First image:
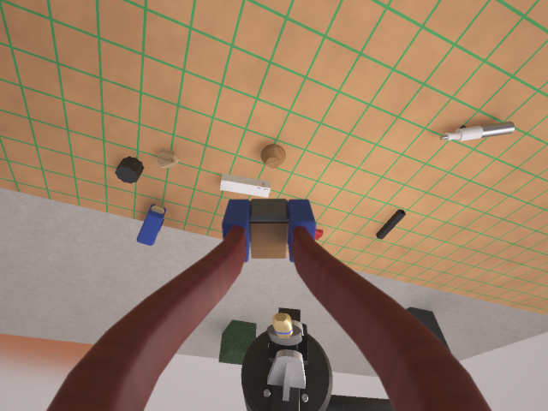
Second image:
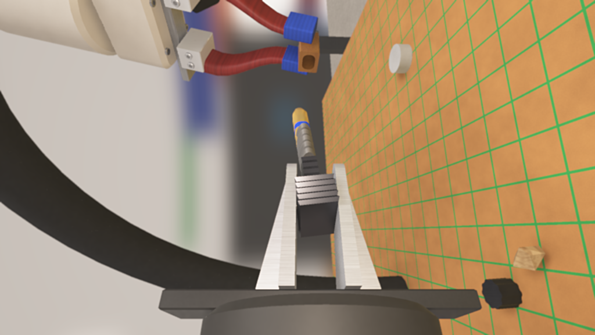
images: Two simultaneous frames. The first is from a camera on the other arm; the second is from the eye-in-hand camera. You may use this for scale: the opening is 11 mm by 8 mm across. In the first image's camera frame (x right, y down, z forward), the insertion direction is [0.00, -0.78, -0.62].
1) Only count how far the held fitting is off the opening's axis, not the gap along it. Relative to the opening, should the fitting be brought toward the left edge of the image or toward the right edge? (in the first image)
It should be brought toward the left edge.

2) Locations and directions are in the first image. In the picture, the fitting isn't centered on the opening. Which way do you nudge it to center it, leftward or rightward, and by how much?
Leftward, 6.7 mm

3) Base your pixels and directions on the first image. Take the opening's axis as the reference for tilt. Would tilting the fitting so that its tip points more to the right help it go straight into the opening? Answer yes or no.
yes

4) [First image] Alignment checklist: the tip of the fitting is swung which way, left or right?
left

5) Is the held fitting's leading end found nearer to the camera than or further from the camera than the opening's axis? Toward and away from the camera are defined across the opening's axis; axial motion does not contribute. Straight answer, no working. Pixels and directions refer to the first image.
Nearer

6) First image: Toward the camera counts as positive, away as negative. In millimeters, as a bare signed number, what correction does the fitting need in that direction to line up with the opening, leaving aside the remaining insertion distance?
-6.1

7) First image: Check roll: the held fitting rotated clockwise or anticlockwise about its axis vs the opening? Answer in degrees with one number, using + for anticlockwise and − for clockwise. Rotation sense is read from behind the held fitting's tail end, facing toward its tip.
6

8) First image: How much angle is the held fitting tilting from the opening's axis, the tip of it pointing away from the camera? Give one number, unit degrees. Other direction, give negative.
-7

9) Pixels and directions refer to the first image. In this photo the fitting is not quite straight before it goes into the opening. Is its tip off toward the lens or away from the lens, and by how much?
Toward the lens, 7°
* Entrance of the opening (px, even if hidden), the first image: [268, 247]
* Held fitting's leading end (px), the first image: [280, 317]
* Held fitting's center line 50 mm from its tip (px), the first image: [287, 345]
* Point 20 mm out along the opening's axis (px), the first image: [268, 274]
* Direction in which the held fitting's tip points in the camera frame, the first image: [-0.13, -0.70, -0.70]
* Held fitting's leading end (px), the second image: [298, 112]
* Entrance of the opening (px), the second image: [308, 62]
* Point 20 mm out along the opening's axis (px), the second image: [308, 84]
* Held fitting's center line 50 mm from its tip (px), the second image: [312, 189]
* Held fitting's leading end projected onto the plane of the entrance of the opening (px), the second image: [299, 52]
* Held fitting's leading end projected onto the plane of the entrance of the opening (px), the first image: [283, 259]
